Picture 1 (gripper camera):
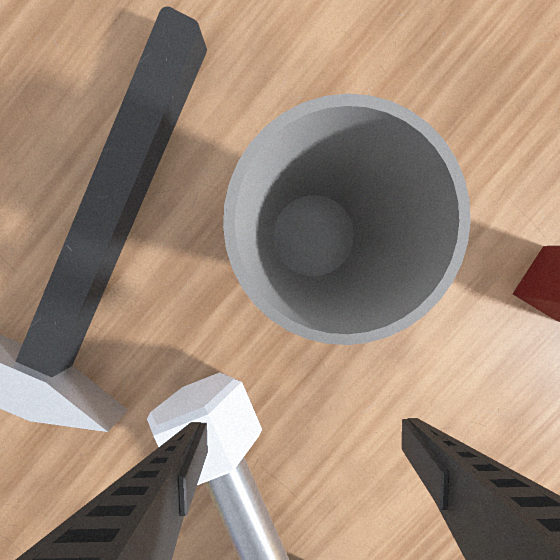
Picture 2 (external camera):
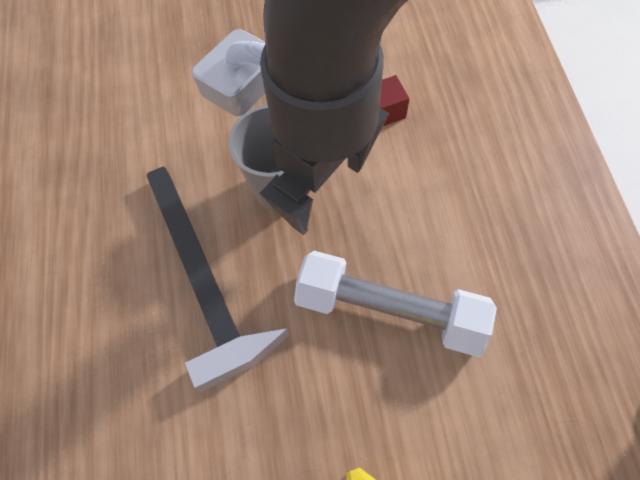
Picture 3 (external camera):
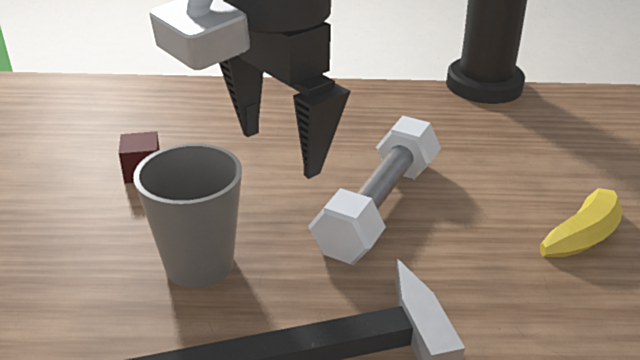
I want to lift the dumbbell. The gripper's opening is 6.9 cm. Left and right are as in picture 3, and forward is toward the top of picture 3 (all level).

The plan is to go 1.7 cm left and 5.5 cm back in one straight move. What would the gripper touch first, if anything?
The cup
